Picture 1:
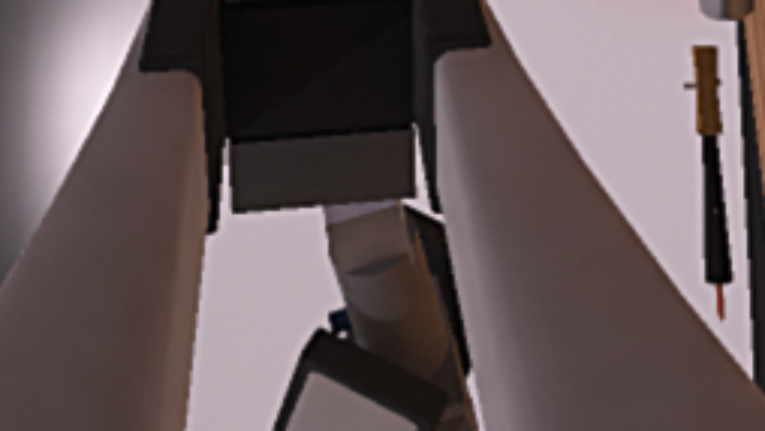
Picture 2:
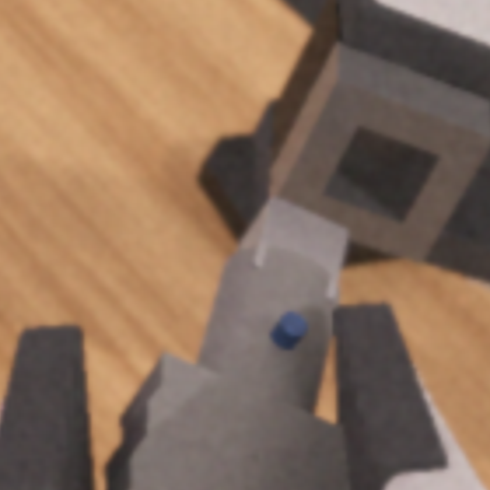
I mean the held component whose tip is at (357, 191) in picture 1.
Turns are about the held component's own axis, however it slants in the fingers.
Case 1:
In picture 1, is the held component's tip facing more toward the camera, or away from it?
Toward
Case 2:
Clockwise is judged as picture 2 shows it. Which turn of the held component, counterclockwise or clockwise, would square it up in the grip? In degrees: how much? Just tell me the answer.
25 degrees counterclockwise
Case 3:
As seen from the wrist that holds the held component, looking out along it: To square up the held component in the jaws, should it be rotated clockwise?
No
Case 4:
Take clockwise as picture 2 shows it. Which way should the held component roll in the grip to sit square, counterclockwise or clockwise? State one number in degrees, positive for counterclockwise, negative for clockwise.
25
